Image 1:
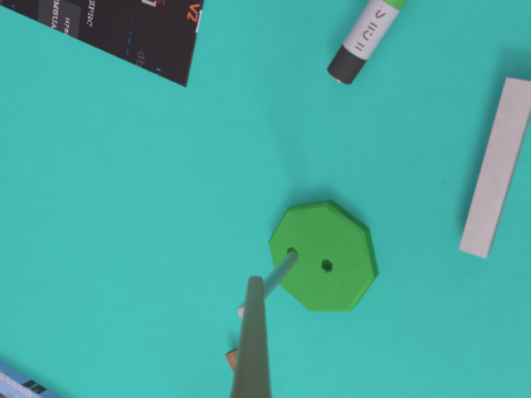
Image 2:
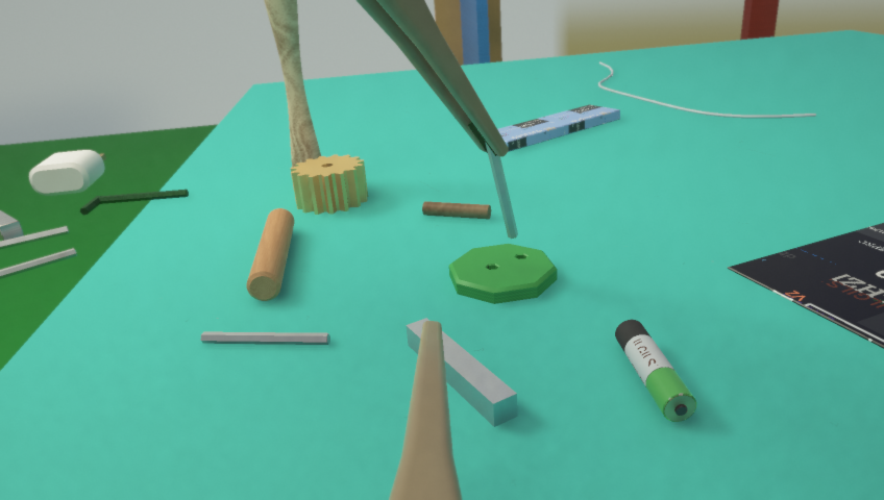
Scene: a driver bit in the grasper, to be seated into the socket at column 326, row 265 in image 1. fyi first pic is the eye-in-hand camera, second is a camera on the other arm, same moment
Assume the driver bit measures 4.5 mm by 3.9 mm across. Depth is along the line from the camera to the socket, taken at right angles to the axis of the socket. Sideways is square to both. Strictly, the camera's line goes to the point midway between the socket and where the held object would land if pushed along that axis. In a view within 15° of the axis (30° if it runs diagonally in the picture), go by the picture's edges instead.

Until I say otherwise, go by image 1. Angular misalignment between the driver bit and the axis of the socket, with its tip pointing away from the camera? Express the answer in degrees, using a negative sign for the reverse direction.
11

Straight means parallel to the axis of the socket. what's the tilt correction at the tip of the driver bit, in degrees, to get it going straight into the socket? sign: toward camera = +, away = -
+11°

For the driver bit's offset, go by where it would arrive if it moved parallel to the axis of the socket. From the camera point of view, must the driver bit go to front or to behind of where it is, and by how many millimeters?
To front, 1 mm

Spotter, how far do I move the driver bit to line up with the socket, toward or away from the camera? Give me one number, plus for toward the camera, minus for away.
+1 mm

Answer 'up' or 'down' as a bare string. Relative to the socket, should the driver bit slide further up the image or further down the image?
down

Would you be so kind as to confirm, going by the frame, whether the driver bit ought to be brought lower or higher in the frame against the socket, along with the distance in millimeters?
Lower, 9 mm

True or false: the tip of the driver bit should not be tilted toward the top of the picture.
True

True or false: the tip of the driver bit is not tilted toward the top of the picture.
False

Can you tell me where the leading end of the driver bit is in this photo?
(293, 256)

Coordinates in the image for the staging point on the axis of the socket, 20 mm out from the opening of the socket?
(301, 281)

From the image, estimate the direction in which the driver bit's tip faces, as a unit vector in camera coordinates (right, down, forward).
[0.33, -0.22, 0.92]

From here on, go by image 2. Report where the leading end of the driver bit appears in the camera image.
(513, 236)

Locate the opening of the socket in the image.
(492, 266)

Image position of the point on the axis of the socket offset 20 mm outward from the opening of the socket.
(490, 224)

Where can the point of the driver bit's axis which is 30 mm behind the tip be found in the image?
(498, 175)

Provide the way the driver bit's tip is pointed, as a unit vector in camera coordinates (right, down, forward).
[0.25, 0.80, 0.54]

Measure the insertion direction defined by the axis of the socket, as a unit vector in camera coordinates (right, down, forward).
[0.07, 0.91, 0.41]

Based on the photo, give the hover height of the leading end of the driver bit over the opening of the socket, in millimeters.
14 mm

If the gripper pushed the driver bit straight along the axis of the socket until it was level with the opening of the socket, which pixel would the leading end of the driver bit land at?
(514, 266)

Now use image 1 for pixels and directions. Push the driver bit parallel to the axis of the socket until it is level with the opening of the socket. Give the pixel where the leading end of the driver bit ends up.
(311, 246)
